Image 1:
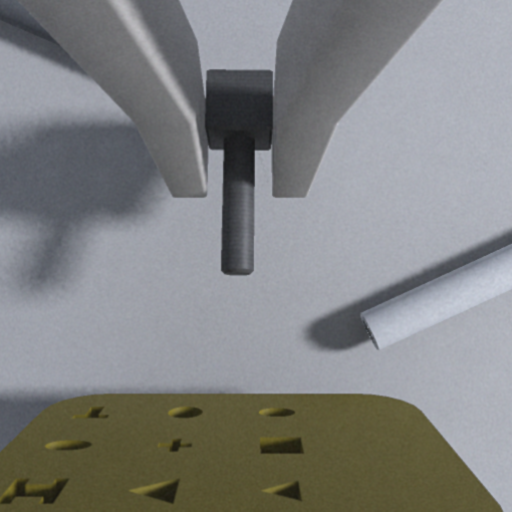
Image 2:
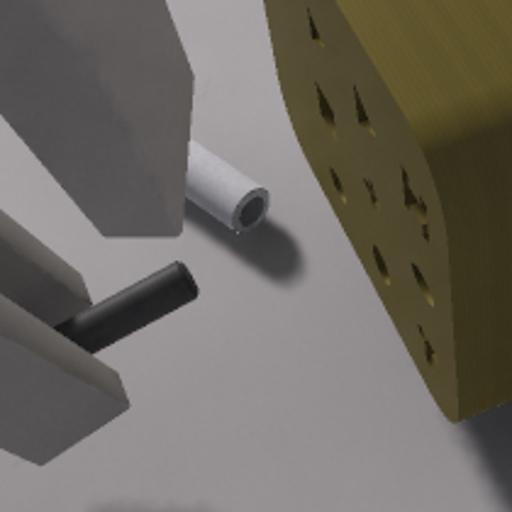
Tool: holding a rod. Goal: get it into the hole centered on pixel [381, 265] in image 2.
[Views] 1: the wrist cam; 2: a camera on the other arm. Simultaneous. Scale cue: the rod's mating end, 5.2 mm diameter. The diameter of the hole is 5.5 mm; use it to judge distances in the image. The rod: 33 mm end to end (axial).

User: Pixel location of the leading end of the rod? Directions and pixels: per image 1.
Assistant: [237, 274]
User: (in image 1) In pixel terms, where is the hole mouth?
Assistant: [185, 412]
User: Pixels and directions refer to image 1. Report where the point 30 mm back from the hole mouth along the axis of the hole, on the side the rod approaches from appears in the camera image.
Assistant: [185, 222]
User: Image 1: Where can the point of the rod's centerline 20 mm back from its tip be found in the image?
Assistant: [239, 153]
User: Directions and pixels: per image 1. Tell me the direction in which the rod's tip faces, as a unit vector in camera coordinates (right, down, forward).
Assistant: [-0.01, 0.97, -0.23]
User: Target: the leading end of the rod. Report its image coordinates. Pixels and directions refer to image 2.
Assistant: [190, 277]
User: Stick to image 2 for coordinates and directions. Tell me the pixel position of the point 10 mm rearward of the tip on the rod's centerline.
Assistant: [118, 316]
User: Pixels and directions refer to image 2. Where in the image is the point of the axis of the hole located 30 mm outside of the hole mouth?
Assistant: [148, 353]
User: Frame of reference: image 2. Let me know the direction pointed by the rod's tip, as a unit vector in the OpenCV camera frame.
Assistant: [0.88, -0.48, 0.03]
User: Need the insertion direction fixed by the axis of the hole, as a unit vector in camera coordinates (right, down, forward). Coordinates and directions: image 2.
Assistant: [0.91, -0.35, 0.24]
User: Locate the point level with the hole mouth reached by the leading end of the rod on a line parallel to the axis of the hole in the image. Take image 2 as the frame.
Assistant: [356, 216]
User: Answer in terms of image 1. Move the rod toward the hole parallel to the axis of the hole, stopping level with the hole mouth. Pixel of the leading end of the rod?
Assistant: [237, 413]
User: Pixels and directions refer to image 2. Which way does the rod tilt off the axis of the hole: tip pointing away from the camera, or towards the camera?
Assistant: towards
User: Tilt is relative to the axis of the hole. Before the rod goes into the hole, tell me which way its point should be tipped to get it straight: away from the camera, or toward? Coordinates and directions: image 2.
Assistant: Away
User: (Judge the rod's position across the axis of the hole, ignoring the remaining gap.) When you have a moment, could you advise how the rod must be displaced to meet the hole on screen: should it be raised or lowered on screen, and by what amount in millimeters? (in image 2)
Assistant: Lowered, 6.8 mm
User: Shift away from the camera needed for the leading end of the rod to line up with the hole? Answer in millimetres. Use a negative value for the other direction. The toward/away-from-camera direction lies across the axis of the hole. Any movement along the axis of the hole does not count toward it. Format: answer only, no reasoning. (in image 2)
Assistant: -4.7
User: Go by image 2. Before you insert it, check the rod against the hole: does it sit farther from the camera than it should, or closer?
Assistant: Farther
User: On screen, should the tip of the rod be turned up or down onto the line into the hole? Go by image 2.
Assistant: down
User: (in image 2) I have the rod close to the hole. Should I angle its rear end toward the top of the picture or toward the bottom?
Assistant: Top
